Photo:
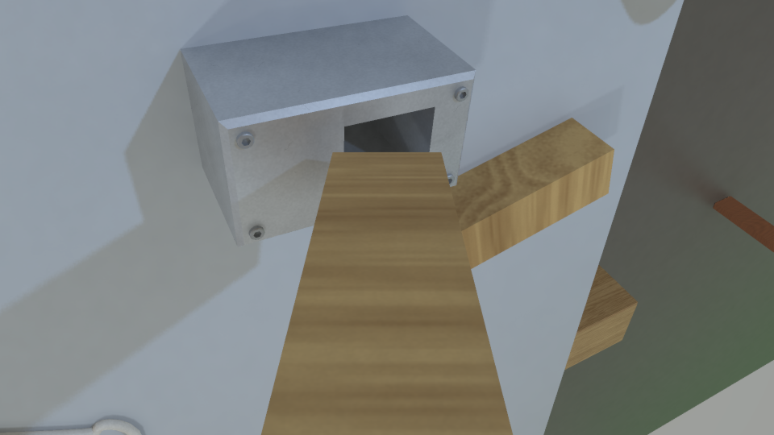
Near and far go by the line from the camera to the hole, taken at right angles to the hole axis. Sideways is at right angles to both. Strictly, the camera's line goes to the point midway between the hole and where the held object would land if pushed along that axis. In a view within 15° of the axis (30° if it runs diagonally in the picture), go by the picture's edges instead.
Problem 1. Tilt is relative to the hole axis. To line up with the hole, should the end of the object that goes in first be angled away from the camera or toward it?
toward
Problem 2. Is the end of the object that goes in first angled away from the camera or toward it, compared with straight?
away
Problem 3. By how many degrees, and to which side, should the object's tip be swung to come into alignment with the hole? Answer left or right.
13 degrees, left
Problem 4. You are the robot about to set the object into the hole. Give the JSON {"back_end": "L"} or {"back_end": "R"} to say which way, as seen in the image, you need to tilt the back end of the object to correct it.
{"back_end": "R"}
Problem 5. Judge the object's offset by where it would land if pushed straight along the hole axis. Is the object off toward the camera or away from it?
toward
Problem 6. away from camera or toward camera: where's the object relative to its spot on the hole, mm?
toward camera, 5.9 mm
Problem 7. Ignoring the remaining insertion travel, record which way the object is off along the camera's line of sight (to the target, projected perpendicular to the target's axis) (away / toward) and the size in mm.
Toward, 5.9 mm
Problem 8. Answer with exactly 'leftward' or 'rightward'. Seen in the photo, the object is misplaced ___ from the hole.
leftward
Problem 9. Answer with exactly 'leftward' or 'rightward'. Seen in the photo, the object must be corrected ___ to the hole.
rightward
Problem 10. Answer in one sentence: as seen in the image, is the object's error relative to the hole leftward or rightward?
Its error is leftward.
